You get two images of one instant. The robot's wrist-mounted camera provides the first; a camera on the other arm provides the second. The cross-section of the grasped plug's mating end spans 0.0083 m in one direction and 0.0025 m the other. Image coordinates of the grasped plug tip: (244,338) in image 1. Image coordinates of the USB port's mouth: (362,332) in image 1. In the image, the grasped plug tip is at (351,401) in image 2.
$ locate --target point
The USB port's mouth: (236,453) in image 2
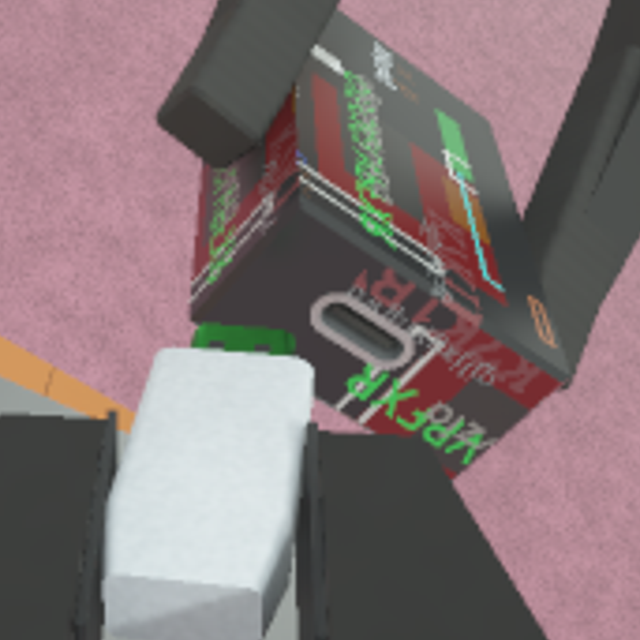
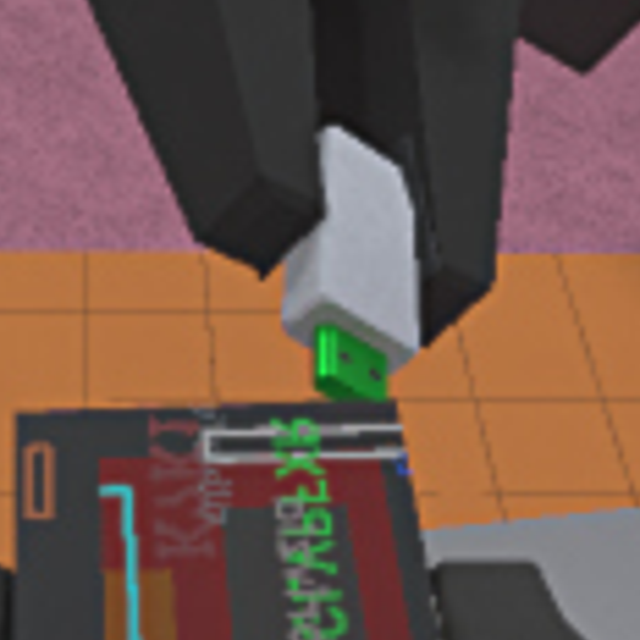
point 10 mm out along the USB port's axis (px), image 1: (369,402)
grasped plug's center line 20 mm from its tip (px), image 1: (210,490)
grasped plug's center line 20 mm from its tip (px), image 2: (350,244)
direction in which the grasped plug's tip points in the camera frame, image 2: [-0.06, 0.72, -0.69]
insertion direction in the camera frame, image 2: [0.07, 0.73, -0.69]
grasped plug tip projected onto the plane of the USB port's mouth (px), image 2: (362,468)
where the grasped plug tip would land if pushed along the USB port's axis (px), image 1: (245,288)
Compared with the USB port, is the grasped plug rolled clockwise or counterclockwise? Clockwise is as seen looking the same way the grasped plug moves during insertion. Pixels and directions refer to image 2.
counterclockwise
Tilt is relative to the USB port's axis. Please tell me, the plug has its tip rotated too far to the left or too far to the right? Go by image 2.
Too far to the left.
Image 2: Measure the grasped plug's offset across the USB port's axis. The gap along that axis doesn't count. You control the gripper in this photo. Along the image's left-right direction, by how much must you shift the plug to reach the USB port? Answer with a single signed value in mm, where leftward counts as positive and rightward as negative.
+10 mm
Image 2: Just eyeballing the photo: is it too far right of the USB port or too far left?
It's too far right.
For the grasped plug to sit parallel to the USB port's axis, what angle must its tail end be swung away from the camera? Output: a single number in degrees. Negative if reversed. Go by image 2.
-2
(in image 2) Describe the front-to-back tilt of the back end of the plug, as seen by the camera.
Leaning away from the camera
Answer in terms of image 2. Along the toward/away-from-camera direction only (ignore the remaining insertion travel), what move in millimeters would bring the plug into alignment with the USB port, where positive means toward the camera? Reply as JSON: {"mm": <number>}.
{"mm": 4}
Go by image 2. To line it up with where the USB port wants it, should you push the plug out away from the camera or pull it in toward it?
Pull in
